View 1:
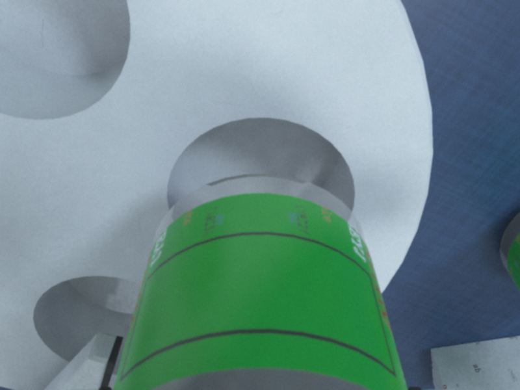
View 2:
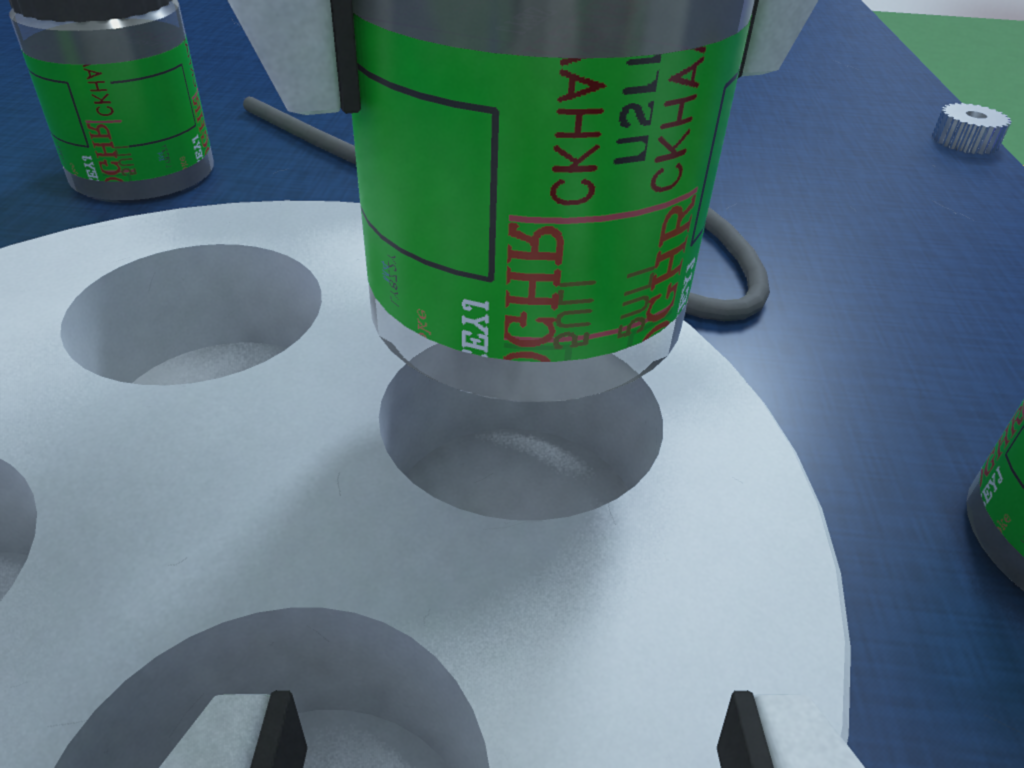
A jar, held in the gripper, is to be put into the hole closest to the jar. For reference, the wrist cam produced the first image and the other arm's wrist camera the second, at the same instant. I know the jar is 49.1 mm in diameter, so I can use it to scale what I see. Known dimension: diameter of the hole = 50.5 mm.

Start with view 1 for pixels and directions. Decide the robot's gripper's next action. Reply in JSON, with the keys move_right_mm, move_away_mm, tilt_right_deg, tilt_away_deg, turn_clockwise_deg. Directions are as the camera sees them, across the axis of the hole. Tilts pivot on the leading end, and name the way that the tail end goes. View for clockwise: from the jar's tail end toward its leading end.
{"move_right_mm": 0.3, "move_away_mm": 0.1, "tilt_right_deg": 0, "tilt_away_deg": 0, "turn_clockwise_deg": 0}
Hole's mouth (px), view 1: (260, 202)
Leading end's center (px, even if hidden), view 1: (260, 257)
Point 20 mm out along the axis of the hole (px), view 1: (261, 252)
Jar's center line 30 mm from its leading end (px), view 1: (259, 370)
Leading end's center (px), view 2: (526, 309)
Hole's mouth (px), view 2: (521, 410)
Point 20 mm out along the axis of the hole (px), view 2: (527, 318)
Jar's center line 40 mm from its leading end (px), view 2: (542, 49)
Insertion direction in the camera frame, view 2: [-0.04, 0.76, 0.64]
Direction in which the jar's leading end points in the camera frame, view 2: [-0.04, 0.76, 0.64]
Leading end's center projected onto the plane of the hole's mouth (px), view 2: (520, 410)
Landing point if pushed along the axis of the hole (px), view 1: (260, 201)
